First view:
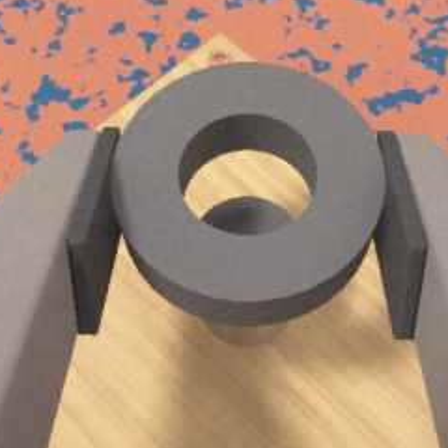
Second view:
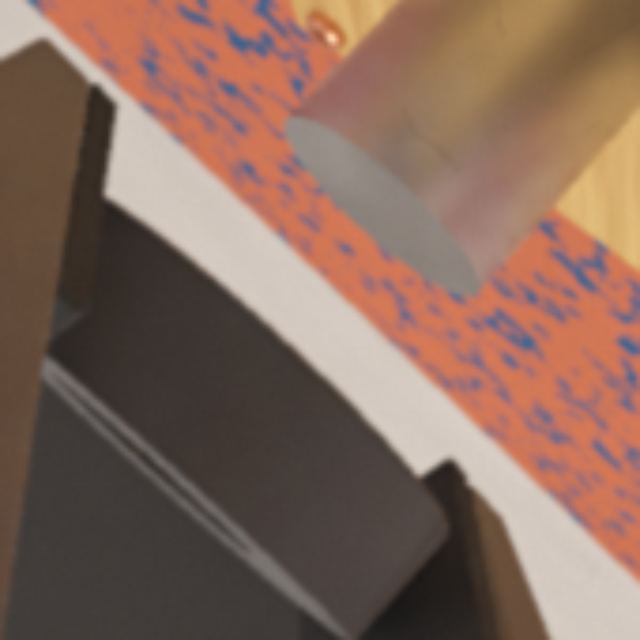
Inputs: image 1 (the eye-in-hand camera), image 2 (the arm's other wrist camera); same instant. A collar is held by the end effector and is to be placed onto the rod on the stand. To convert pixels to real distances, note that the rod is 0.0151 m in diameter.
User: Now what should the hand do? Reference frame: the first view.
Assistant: It's lined up and straight, so push it straight on.
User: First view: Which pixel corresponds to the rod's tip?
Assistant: [247, 246]
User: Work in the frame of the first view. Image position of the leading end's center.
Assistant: [247, 206]
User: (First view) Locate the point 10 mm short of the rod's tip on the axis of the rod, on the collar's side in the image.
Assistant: [247, 211]
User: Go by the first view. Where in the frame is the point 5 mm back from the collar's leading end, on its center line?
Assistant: [247, 186]
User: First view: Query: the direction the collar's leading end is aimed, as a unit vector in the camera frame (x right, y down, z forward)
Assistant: [0.00, 0.48, 0.88]
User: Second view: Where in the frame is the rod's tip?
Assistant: [380, 208]
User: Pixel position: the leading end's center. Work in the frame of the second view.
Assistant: [247, 355]
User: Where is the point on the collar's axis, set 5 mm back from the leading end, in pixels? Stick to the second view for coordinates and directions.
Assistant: [188, 420]
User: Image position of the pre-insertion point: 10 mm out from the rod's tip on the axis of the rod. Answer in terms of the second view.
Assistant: [266, 333]
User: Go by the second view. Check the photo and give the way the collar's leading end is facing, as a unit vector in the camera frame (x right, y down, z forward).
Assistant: [0.67, -0.74, 0.10]
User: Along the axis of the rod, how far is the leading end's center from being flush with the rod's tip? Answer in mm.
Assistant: 12 mm
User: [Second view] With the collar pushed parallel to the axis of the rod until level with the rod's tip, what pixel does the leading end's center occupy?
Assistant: [381, 208]
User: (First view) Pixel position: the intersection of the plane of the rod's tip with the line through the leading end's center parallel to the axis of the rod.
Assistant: [247, 246]
